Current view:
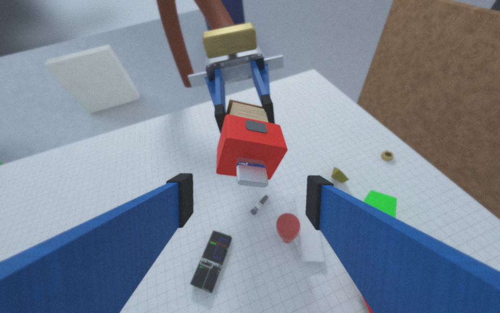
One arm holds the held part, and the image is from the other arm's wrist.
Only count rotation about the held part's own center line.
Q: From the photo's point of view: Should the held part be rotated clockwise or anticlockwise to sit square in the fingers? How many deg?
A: 26° anticlockwise
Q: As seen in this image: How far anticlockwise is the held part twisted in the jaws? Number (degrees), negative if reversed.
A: -26
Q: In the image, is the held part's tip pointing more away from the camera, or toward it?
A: toward
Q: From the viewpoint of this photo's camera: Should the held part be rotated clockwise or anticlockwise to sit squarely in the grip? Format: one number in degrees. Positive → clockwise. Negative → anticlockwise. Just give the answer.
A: -26
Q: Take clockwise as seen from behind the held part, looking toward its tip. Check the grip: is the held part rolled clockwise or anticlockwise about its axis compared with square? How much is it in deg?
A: 26° anticlockwise
